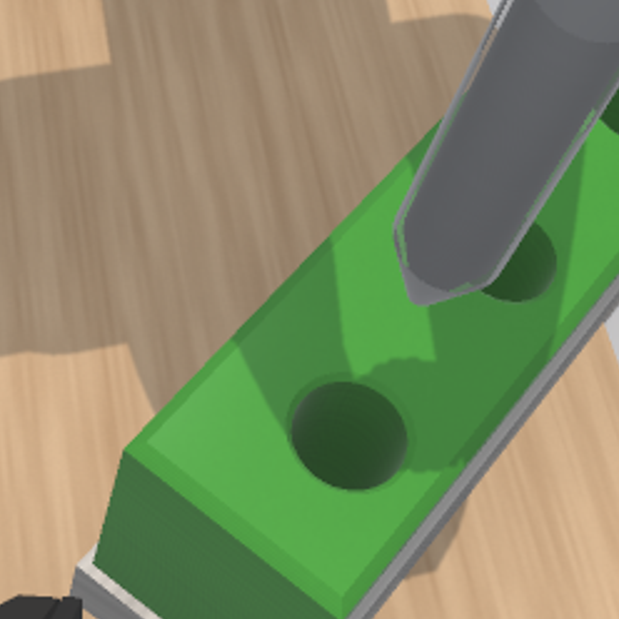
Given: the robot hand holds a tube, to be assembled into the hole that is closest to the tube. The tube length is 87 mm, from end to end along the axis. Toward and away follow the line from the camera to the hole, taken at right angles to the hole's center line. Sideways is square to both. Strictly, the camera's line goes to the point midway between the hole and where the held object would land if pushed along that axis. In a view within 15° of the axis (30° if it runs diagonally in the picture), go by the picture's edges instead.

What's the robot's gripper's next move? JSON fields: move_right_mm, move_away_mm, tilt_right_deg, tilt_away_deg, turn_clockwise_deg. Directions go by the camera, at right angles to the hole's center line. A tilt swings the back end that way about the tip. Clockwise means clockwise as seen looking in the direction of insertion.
{"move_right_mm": 0.9, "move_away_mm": -0.7, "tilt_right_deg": 0, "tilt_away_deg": 0, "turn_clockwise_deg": 0}
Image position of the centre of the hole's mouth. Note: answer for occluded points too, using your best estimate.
[351, 432]
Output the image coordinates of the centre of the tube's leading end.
[420, 294]
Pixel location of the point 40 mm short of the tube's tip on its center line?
[553, 55]
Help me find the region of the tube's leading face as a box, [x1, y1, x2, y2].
[406, 281, 433, 306]
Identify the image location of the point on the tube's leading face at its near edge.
[414, 304]
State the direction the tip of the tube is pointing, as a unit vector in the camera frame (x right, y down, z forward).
[-0.28, 0.41, 0.87]
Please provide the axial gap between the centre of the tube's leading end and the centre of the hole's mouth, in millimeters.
32.7 mm
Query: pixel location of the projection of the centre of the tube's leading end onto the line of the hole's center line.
[425, 302]
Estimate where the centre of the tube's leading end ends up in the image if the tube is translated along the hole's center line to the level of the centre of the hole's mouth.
[347, 424]
